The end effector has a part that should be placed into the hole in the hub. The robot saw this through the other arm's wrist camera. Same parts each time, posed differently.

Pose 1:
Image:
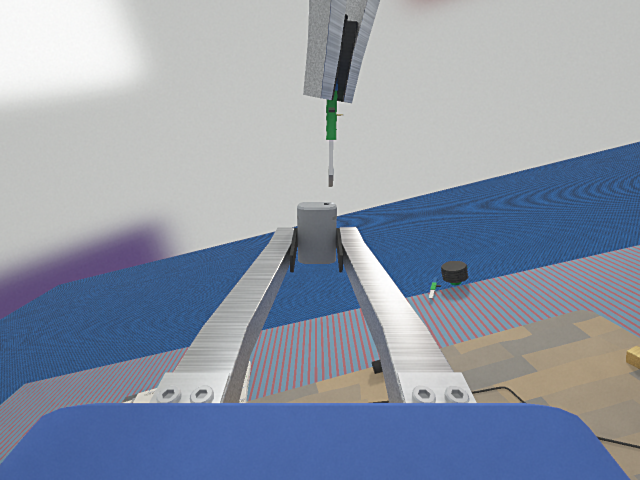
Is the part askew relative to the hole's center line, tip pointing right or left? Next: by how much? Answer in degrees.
0°
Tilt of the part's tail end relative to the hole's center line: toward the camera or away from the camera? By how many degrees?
toward, 11°
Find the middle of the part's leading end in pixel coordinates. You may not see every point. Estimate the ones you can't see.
(330, 185)

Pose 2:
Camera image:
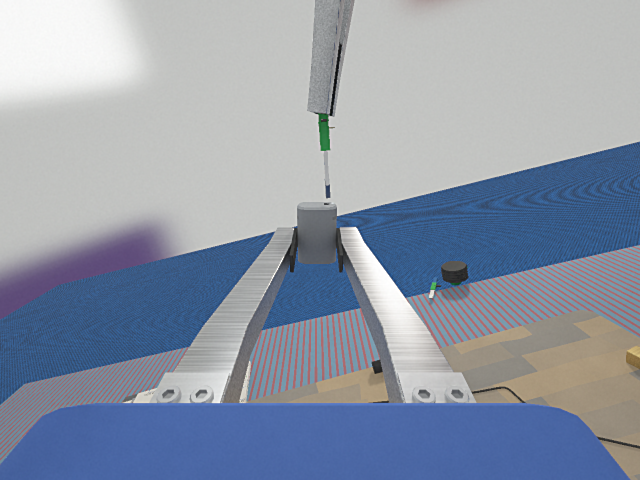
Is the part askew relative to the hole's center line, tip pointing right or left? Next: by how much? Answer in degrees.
right, 4°
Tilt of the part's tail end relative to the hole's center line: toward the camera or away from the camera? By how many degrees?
away, 2°
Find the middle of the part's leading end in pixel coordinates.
(328, 197)

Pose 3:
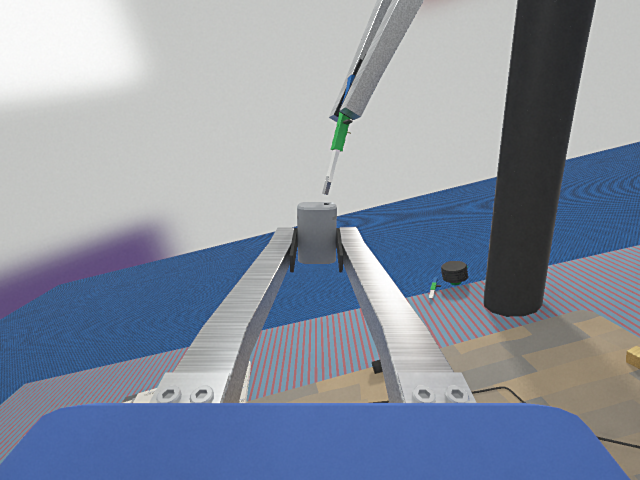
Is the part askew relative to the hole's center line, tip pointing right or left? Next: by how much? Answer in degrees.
left, 14°
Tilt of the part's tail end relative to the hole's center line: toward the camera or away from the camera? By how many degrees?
away, 12°
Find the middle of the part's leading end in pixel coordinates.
(325, 194)

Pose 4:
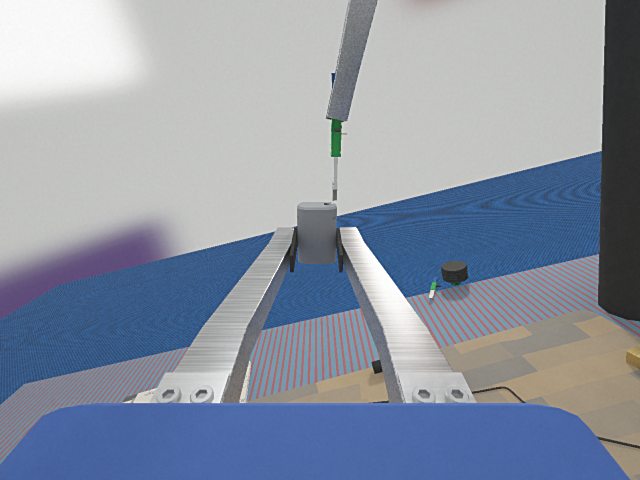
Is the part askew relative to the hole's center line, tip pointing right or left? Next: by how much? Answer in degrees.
0°
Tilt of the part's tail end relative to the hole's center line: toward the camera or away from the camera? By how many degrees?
toward, 10°
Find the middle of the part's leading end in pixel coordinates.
(334, 199)
